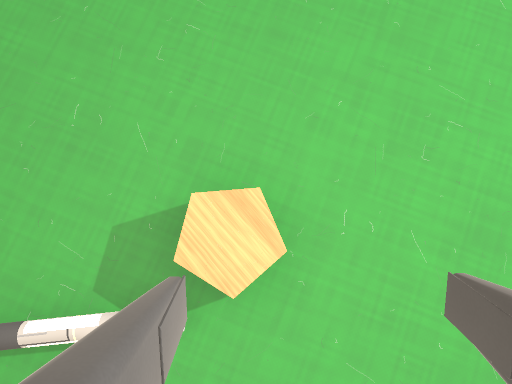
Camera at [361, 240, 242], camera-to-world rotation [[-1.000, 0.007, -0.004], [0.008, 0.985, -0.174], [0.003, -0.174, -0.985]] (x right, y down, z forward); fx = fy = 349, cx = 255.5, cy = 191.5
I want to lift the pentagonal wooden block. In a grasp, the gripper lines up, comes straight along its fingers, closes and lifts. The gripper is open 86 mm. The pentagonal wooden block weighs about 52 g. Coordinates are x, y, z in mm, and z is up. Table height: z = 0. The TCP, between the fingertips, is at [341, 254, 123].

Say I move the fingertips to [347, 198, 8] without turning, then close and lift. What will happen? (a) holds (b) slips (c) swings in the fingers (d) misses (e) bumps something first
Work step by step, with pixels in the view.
Open fingertips: [212, 192] and [338, 190]
Their height above the table: 8 mm
Way in: a finger hits the pentagonal wooden block at [208, 211].
Answer: e
